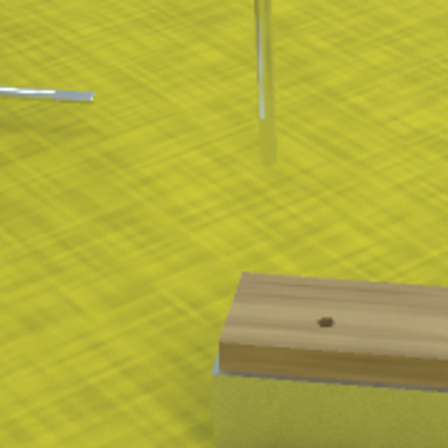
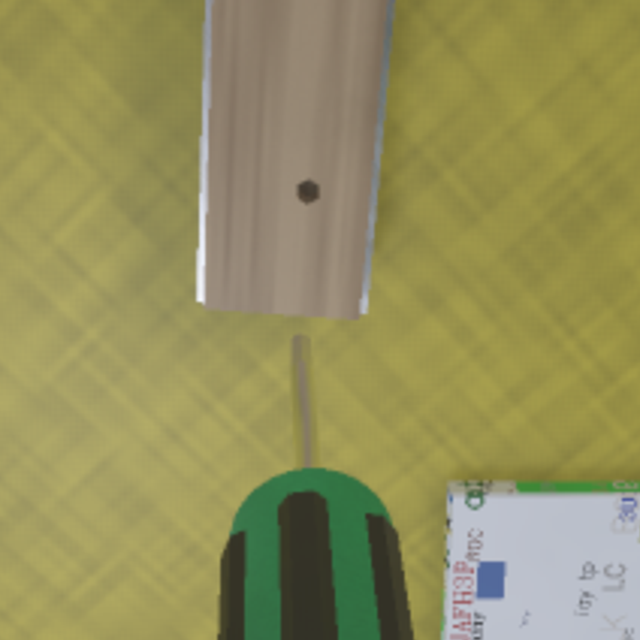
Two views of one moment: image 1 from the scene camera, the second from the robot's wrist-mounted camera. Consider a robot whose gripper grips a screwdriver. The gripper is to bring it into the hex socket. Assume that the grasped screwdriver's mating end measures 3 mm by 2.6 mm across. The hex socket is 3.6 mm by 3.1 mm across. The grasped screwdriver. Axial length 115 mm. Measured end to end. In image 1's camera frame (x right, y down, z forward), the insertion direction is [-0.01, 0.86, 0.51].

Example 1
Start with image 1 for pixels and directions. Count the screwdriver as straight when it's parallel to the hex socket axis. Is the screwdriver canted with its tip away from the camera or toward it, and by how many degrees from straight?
Tip away from the camera, 2°

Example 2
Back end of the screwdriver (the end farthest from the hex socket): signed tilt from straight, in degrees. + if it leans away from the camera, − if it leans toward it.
-2°

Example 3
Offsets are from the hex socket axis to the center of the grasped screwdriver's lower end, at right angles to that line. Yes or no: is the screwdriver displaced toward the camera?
No

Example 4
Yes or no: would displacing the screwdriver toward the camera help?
Yes

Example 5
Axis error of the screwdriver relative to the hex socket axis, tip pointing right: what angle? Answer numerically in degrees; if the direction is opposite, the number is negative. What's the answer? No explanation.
0

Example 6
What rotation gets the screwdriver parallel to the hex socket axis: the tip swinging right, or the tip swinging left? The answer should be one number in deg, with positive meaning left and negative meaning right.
0

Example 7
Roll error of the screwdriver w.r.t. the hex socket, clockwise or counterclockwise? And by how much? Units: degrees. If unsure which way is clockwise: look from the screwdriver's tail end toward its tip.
Unclear from this view: probably between 15° clockwise and 20° counterclockwise. I'd look again from closer, or from another side.

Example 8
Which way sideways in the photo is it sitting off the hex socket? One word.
left
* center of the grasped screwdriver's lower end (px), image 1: [268, 163]
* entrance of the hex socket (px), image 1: [326, 322]
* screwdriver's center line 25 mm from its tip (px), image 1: [264, 39]
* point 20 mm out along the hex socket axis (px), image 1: [325, 231]
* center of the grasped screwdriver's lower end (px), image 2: [300, 343]
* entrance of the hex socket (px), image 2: [308, 191]
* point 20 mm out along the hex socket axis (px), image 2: [306, 234]
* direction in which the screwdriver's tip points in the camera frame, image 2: [-0.04, -0.58, 0.82]
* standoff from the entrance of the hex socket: 33.6 mm
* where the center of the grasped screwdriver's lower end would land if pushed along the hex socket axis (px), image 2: [303, 260]
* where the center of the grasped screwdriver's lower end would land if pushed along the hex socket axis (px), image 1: [272, 318]
